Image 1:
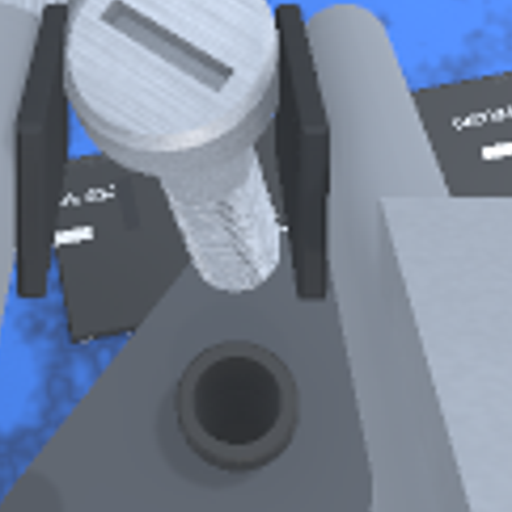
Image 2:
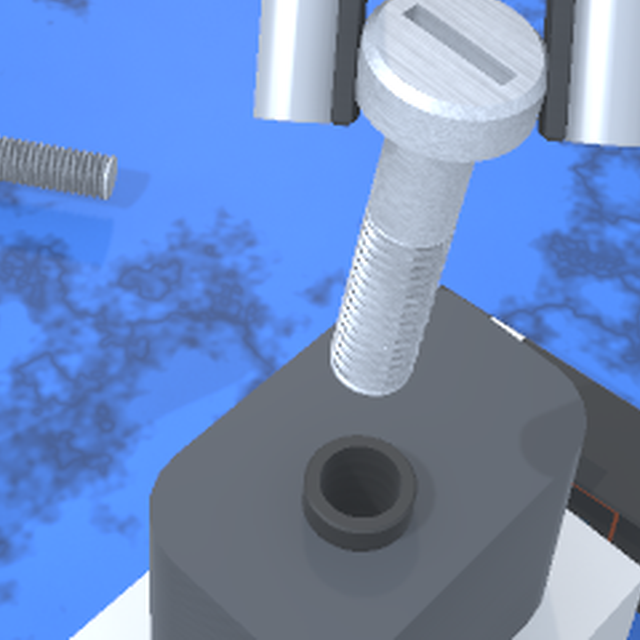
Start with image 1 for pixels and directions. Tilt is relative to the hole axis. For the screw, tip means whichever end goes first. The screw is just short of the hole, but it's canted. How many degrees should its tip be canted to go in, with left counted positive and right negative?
+5.4°
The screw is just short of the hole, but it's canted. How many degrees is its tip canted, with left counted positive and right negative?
-5.4°
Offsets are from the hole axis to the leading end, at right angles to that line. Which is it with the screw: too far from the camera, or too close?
Too far from the camera, 6.8 mm.
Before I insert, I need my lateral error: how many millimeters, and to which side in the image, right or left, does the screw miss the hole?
1.1 mm, right
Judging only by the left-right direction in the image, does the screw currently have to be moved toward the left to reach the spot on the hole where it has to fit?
Yes
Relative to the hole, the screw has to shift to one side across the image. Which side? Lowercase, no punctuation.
left
